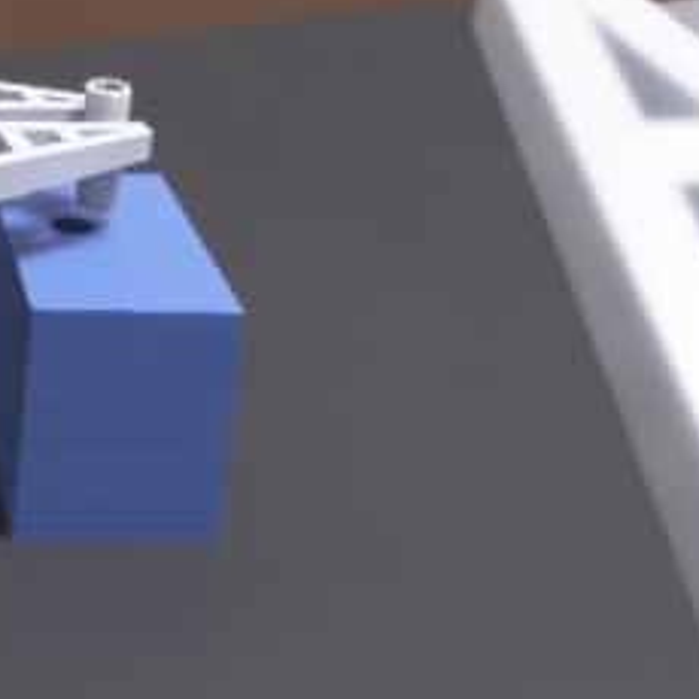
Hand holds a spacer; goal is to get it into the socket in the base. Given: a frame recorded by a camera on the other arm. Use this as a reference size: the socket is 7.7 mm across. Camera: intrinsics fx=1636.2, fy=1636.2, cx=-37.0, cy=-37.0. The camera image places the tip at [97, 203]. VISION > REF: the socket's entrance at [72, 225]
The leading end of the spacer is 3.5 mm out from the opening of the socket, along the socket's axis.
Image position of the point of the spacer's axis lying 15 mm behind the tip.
[105, 119]

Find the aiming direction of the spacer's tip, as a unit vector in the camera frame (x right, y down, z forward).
[-0.07, 0.97, 0.25]

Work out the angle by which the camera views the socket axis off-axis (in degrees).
68

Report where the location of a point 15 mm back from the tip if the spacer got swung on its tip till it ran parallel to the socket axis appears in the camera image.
[104, 119]

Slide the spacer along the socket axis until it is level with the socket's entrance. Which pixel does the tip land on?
[95, 223]

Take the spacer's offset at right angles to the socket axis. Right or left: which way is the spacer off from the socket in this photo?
It's off to the right.

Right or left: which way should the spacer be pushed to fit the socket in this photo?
It should be pushed to the left.
